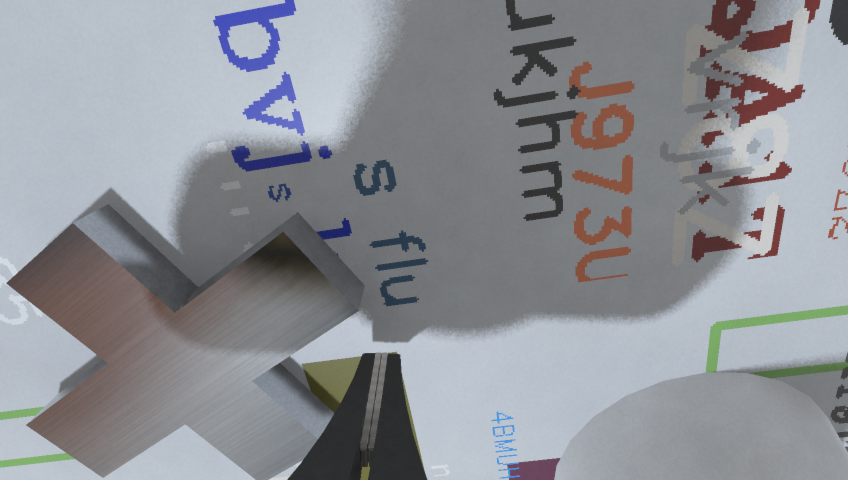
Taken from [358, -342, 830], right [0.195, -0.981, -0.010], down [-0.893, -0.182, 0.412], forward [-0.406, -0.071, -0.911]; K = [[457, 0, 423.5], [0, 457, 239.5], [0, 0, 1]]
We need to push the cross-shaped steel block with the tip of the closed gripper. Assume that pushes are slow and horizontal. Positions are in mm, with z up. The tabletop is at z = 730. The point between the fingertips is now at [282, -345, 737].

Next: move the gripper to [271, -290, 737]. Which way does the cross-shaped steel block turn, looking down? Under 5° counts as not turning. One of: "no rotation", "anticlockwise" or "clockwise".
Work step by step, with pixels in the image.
The push goes from [382, 360] to [161, 360].
In the image, it goes mostly left.
The center of mass is at [191, 356]. Projected to the push's height, it's at [189, 360].
The push's line passes through the center of mass.
Pushing left, through the center of mass, slides it with almost no turn.
Answer: no rotation

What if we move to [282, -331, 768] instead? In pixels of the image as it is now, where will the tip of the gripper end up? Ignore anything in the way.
[292, 451]
